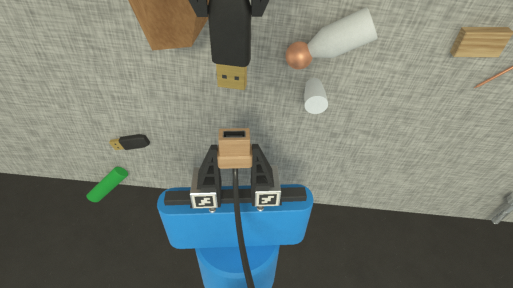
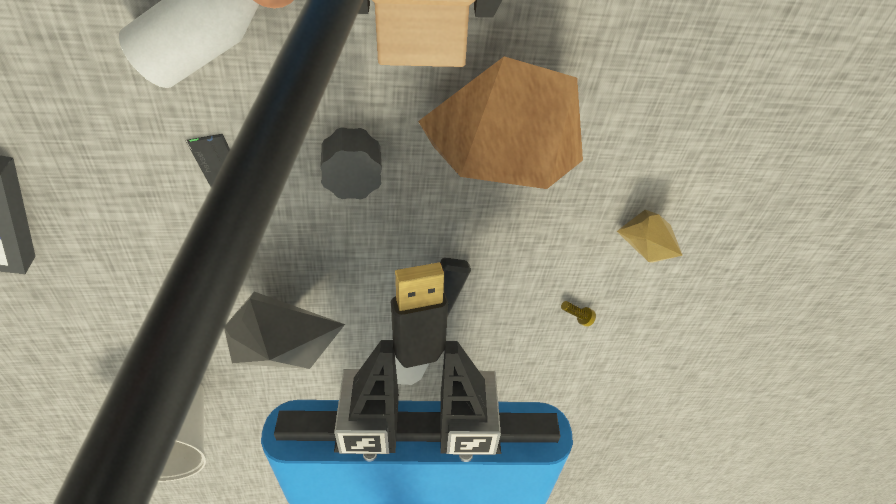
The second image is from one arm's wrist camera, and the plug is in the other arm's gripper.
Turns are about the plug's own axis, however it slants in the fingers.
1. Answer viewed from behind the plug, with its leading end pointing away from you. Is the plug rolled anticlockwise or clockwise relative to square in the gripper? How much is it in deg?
Clockwise, 14.9 deg
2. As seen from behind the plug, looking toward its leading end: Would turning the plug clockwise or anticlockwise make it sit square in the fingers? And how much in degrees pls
Anticlockwise, 14.9 deg
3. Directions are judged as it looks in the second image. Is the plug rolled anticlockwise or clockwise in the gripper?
Anticlockwise
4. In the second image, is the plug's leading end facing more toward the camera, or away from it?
Toward
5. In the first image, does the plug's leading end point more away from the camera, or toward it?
Away
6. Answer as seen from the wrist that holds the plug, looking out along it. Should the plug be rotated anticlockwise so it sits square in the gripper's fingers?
Yes
